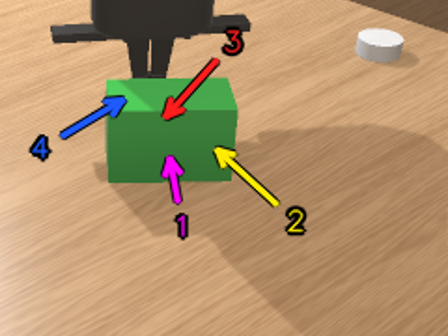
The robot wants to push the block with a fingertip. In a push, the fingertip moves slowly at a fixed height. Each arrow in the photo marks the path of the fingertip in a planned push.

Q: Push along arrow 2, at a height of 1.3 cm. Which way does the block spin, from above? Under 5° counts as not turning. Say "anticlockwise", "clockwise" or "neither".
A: anticlockwise
